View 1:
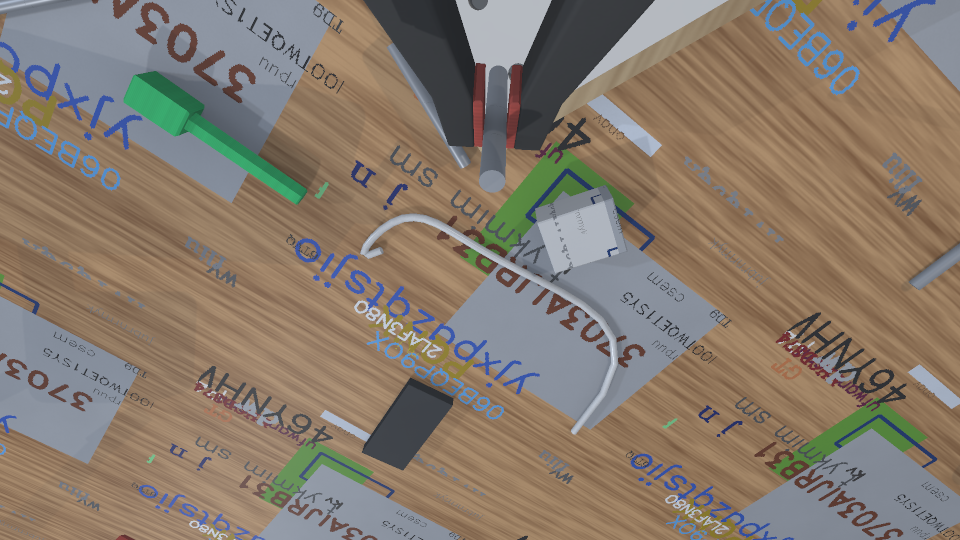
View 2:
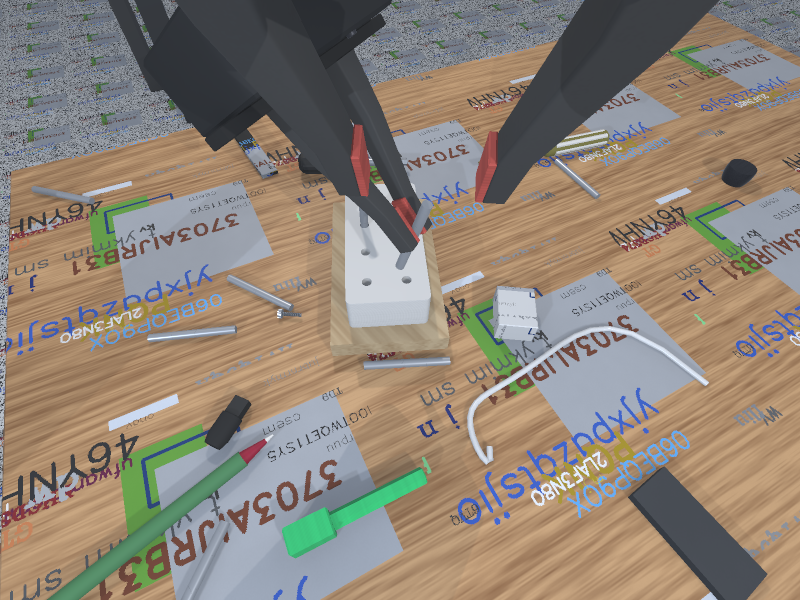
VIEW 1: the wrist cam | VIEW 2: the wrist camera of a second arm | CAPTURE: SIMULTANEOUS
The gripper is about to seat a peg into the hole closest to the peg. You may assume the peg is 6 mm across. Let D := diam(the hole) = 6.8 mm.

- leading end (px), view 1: [498, 74]
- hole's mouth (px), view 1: [517, 73]
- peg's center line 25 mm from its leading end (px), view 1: [496, 110]
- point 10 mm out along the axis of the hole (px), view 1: [518, 77]
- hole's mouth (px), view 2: [406, 279]
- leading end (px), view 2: [399, 265]
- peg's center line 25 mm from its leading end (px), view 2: [409, 243]
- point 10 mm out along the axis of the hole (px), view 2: [406, 270]
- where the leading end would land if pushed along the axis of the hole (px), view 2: [399, 285]
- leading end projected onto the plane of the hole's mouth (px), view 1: [498, 67]
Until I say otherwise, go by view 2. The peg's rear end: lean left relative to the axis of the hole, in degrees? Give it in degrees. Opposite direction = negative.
-13
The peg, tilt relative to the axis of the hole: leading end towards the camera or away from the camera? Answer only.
away
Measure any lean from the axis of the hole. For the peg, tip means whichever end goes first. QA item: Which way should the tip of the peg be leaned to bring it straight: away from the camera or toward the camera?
The tip should be leaned 7° toward the camera.
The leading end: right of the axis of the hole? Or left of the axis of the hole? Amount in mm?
5 mm left
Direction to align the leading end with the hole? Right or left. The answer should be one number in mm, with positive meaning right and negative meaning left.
+5
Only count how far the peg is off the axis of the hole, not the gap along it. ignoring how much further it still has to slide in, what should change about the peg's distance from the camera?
make it farther
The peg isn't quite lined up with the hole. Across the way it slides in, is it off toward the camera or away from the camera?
toward
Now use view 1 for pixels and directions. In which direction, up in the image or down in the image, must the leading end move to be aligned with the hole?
down
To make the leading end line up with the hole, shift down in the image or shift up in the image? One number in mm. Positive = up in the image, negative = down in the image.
-2
